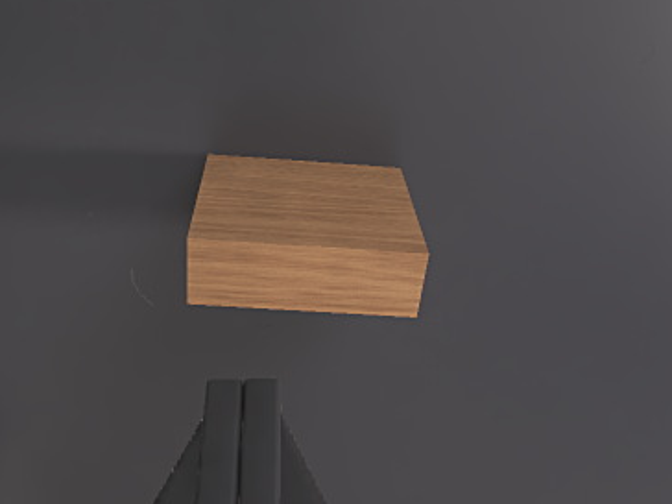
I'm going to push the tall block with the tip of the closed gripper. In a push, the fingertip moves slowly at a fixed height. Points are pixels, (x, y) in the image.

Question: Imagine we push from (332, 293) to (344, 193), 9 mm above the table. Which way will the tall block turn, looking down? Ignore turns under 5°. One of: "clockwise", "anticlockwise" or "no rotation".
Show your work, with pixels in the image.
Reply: In the image, it goes mostly up.
The center of mass is at (304, 229). Projected to the push's height, it's at (303, 200).
The push's line passes right of the center of mass.
Pushing up, right of the center of mass, turns it counterclockwise.
Answer: anticlockwise
